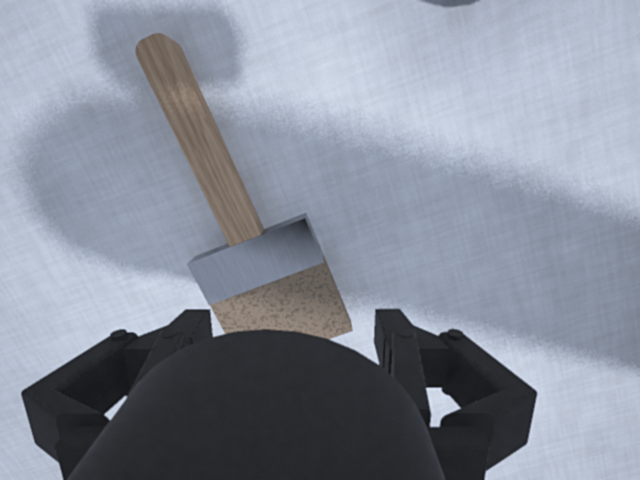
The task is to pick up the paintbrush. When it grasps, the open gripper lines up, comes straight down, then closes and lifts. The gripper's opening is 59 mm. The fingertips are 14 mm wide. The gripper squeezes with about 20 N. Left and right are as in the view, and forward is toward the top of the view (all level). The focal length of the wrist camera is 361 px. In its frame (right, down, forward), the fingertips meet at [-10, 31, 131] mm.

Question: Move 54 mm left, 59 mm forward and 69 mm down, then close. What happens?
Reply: It's held firmly, and lifts cleanly.
